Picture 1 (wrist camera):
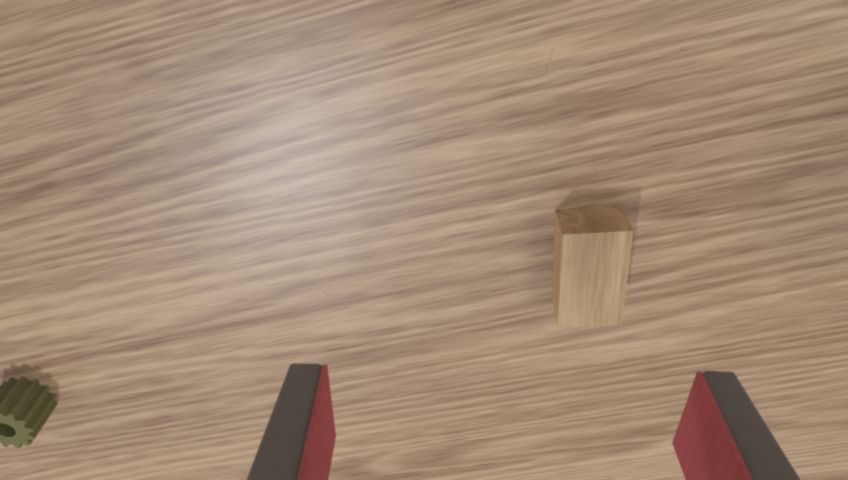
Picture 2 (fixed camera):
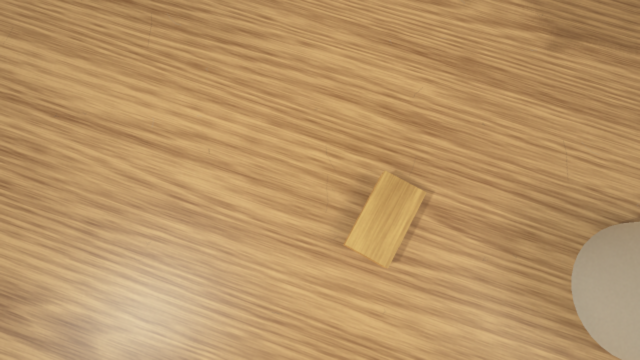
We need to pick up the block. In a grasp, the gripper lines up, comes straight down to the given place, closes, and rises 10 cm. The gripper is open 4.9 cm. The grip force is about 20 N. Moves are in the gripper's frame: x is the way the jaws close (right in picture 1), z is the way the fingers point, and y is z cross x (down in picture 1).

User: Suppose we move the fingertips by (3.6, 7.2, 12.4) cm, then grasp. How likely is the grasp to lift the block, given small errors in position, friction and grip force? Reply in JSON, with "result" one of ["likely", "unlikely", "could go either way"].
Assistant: {"result": "could go either way"}
